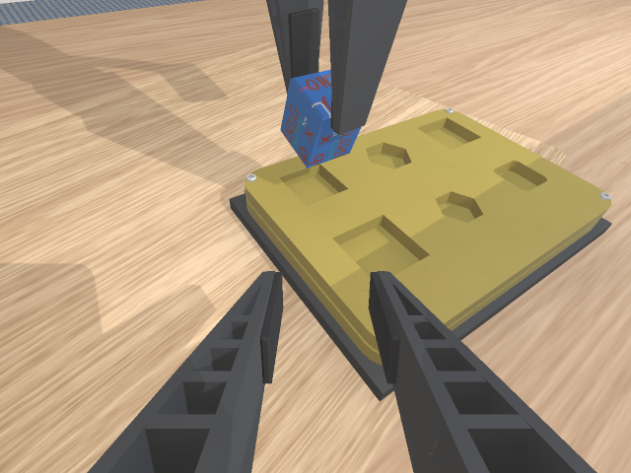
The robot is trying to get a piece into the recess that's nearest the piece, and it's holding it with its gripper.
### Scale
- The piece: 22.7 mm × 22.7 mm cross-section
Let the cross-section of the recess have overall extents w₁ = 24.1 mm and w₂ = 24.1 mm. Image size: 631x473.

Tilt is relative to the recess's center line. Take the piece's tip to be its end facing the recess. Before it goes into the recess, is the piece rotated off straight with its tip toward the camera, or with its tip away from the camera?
It's rotated with its tip away from the camera.
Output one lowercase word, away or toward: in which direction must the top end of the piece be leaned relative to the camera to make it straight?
away
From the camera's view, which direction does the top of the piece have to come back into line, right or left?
Left
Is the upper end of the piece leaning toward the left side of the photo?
No
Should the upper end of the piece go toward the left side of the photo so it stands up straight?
Yes
